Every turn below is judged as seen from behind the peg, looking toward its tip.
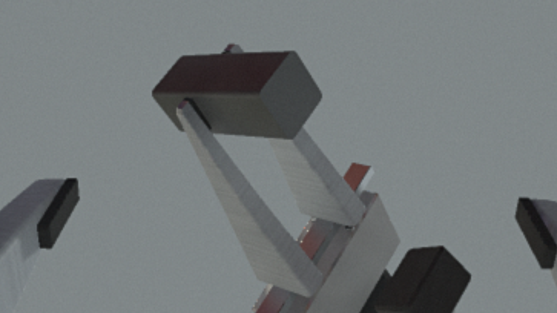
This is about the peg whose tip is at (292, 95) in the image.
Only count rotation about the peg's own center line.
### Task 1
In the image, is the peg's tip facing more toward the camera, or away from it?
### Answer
Toward
